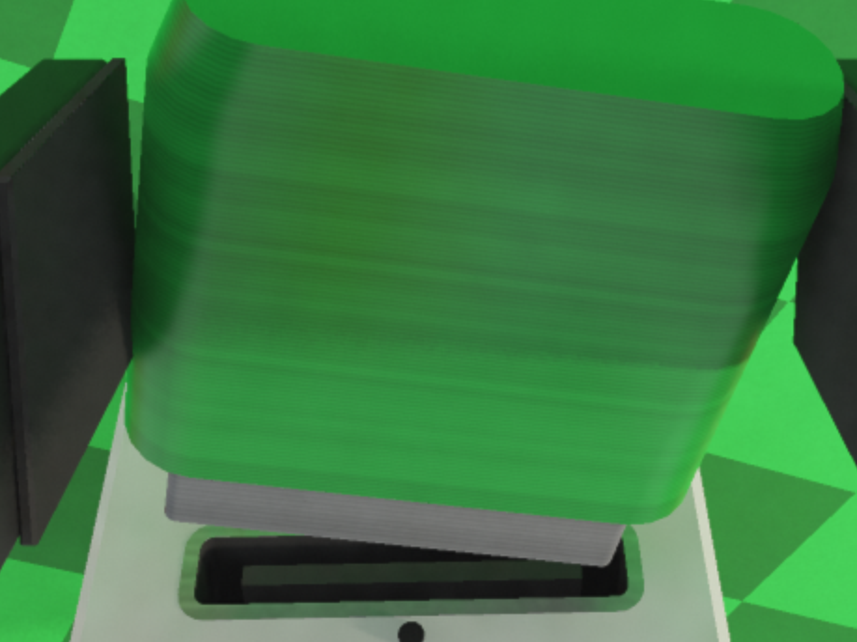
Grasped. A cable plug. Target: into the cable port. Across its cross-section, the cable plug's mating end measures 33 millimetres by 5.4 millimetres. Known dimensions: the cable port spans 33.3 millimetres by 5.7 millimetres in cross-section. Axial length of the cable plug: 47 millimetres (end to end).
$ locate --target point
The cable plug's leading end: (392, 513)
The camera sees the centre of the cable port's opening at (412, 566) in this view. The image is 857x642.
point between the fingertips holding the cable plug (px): (466, 202)
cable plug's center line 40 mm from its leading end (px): (497, 112)
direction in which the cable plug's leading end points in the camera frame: [-0.18, 0.80, 0.58]
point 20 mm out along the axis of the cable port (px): (405, 406)

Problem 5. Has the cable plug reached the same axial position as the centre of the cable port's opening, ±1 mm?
no
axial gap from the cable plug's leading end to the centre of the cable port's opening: 7.6 mm
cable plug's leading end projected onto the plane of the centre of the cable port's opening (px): (395, 569)

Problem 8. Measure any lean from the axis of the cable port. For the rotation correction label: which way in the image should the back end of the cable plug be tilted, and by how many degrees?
Left, 11°

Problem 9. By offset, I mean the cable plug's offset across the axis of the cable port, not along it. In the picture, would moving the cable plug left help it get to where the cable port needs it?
No

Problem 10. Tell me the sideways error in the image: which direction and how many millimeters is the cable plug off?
Left, 1.3 mm

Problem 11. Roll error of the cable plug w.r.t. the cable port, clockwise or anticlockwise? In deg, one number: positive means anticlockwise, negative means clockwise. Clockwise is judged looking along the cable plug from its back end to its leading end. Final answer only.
-1

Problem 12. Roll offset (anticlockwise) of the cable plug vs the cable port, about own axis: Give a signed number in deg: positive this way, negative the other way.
-1

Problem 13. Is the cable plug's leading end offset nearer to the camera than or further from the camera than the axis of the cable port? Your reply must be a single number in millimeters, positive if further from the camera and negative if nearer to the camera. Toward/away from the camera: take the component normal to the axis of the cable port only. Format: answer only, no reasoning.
-0.2
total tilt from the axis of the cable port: 11 deg
